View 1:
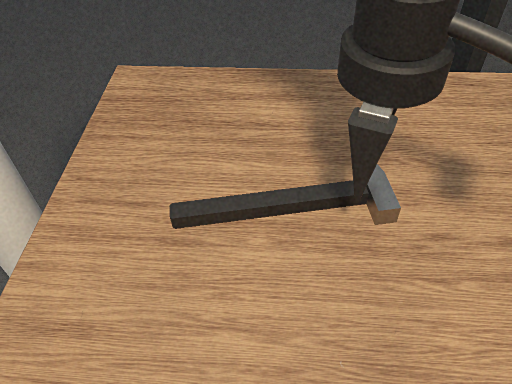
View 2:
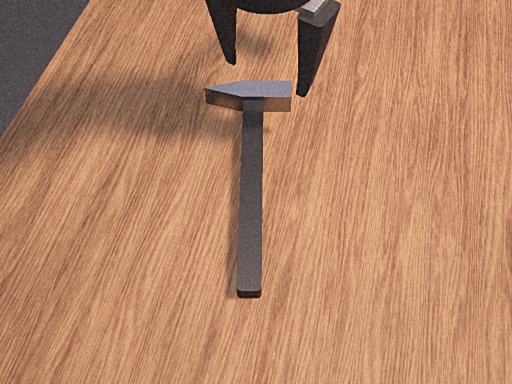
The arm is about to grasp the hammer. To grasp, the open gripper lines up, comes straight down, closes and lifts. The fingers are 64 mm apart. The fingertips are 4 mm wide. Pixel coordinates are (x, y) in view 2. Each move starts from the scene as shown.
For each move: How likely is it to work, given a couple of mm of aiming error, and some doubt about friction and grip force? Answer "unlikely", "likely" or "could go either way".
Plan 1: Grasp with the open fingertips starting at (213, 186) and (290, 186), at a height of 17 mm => could go either way
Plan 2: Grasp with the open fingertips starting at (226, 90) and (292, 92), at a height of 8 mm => unlikely
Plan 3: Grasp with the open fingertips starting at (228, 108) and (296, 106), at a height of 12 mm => likely
